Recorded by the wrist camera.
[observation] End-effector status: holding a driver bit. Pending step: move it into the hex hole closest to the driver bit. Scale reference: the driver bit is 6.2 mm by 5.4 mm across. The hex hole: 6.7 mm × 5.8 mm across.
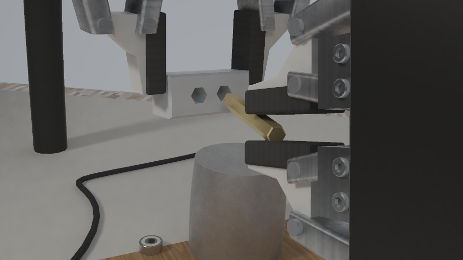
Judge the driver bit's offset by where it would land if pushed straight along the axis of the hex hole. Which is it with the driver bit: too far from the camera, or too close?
Too close to the camera, 0.8 mm.

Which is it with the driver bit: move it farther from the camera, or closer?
Move it farther from the camera, 0.8 mm.

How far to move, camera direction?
0.8 mm away from the camera.

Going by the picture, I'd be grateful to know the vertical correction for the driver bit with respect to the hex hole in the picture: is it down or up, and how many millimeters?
Up, 2.1 mm

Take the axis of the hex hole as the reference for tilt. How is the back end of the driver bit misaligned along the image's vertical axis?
Tilted down

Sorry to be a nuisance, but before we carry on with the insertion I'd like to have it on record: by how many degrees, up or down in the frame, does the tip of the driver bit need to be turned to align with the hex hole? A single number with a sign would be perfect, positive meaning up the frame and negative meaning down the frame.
-10°

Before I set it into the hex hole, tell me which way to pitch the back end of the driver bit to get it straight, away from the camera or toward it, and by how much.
Away from the camera by 12°

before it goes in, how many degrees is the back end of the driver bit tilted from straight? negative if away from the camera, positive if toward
+12°

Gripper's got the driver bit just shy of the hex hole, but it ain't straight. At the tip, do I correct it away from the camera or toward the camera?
Toward
